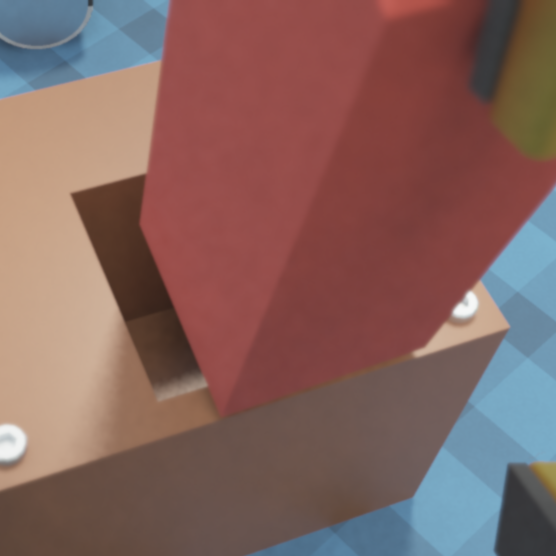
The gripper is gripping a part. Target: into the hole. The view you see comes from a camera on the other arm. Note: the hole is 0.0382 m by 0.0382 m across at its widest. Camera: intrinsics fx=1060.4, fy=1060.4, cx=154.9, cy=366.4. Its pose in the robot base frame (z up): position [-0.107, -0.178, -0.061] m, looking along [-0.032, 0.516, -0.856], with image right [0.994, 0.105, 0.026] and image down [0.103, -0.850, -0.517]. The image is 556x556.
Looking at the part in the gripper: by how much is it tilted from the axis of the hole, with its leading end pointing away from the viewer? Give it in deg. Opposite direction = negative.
9
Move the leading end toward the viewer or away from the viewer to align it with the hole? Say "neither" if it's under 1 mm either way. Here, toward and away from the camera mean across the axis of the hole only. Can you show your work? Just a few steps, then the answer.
Leading end at (279, 287), hole at (234, 255)
Gap along the axis ≈ 3.7 mm
Pushed straight in, it lands at (276, 302)
Its miss has a component of 39.5 px toward the viewer
Scale that way ≈ 5.62 px/mm
Offset = 39.5 / 5.62 = 7.0 mm
Answer: Away
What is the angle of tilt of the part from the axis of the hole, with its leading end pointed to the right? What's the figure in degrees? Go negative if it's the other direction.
-5
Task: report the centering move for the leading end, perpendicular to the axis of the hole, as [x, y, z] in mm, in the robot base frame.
[-6.4, 7.6, 0.0]
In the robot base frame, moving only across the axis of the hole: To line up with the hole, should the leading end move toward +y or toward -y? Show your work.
Move to the right ≈ -7.0 mm, along [1.00, -0.09, 0.00]
Move away from the viewer ≈ 7.0 mm, along [0.09, 1.00, 0.00]
y: -7.0 × -0.09 + 7.0 × 1.0 = 7.6 mm
Answer: +y
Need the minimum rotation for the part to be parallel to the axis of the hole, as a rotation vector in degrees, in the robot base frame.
[-9, -4, 0]
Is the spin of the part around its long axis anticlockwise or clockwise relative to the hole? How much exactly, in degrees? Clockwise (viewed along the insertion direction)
1 degree anticlockwise
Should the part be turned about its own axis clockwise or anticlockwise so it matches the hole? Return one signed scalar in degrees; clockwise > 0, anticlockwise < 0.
1
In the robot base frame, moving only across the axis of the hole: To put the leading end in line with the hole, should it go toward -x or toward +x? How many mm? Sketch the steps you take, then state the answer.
Move to the right ≈ -7.0 mm, along [1.00, -0.09, 0.00]
Move away from the viewer ≈ 7.0 mm, along [0.09, 1.00, 0.00]
x: -7.0 × 1.0 + 7.0 × 0.09 = -6.4 mm
Answer: 6.4 mm -x
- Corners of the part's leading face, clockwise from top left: (146, 230), (329, 175), (415, 346), (223, 411)
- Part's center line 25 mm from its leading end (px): (319, 194)
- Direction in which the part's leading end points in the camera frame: [-0.08, 0.37, 0.93]
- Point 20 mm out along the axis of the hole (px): (248, 162)
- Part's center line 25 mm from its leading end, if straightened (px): (306, 165)
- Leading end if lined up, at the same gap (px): (237, 240)
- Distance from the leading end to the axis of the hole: 9.9 mm
